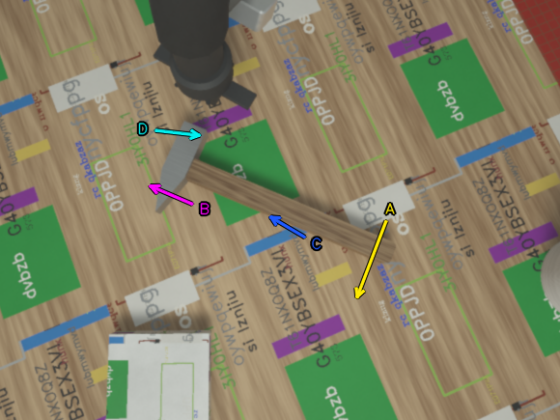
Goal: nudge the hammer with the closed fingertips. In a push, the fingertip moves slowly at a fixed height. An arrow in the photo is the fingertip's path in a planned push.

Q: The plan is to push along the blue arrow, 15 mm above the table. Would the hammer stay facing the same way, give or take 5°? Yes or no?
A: Yes

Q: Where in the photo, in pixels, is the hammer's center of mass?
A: [195, 168]

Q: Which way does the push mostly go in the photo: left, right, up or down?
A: left

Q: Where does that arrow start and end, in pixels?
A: From [304, 236] to [271, 217]
